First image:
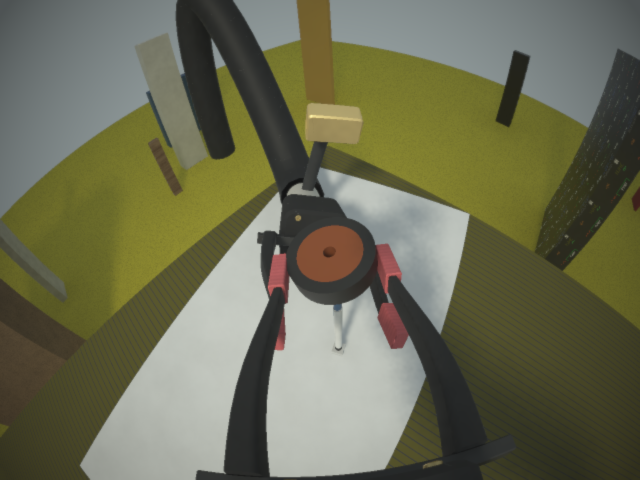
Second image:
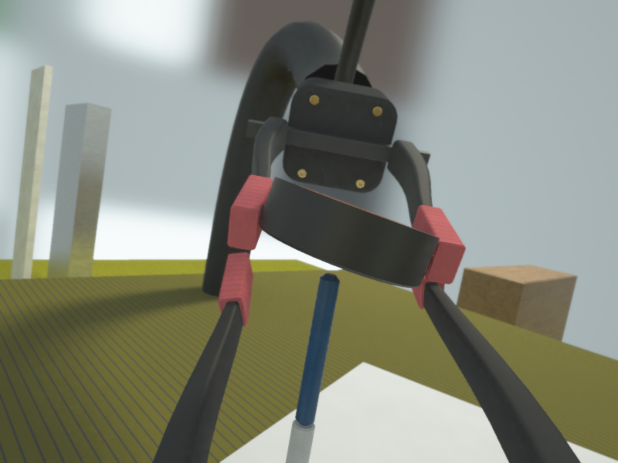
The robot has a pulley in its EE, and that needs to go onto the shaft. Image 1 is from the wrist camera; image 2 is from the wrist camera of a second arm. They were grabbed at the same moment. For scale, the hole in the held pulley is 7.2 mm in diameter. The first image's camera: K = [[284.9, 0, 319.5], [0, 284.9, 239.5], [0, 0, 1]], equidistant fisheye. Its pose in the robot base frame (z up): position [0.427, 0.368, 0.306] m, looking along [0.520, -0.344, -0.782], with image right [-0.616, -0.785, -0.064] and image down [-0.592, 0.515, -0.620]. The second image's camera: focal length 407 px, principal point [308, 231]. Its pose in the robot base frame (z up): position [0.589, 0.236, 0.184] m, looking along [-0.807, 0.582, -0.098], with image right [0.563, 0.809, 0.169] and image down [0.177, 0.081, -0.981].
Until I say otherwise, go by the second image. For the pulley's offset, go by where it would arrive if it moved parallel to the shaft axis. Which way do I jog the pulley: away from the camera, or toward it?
away
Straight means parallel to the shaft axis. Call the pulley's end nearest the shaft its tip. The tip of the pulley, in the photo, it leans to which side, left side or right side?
left
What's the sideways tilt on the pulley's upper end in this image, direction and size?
Right, 11°
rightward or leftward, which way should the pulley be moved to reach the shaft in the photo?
leftward
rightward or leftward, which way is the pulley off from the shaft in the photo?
rightward
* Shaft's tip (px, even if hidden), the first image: [336, 274]
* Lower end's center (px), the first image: [334, 266]
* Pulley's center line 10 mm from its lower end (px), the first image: [331, 256]
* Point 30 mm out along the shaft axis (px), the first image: [335, 243]
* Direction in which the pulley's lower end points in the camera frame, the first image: [0.25, 0.60, 0.76]
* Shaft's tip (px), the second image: [330, 274]
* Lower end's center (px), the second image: [337, 253]
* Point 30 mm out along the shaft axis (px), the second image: [348, 175]
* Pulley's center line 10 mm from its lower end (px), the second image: [349, 221]
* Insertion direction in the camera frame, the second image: [-0.17, 0.98, 0.10]
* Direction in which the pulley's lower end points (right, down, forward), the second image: [-0.35, 0.93, 0.10]
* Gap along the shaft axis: 6.8 mm
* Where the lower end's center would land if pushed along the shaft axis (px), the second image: [333, 275]
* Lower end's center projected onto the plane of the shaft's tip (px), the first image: [335, 272]
